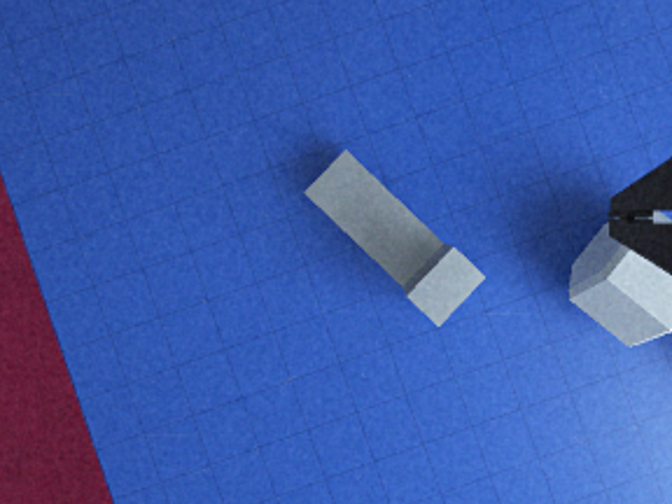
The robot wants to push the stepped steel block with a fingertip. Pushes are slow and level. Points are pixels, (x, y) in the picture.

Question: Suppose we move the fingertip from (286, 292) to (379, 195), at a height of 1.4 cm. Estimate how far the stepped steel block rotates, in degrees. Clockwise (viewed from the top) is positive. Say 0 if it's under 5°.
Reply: 35
